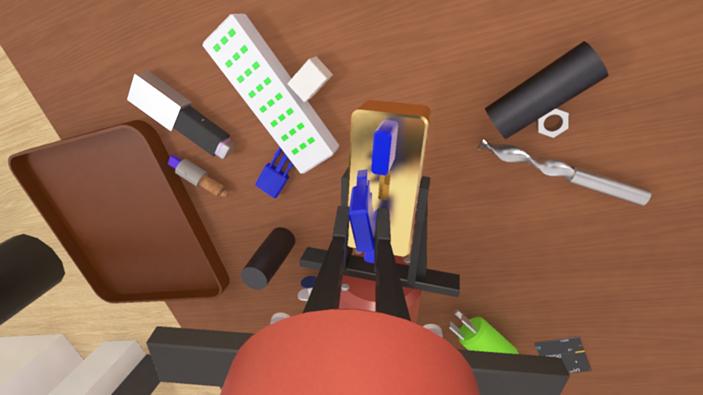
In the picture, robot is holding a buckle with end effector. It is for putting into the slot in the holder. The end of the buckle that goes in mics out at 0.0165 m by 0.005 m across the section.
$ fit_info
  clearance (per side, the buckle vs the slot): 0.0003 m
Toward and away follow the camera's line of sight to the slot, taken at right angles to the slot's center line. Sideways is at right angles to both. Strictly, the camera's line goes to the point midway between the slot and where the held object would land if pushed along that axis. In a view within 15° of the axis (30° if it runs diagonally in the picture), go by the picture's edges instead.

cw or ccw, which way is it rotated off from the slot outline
ccw
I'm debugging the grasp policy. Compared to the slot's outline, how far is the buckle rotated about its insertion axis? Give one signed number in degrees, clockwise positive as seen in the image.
-13°
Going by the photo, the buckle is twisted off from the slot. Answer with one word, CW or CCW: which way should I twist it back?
CW
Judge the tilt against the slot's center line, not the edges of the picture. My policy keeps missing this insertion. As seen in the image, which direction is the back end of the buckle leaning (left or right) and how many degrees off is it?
Right, 11 degrees
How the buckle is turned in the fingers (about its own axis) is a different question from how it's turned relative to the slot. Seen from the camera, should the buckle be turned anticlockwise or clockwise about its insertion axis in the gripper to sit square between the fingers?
Clockwise
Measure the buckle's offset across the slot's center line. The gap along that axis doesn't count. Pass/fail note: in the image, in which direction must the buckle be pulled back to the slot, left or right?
Right
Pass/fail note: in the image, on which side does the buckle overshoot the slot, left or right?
Left
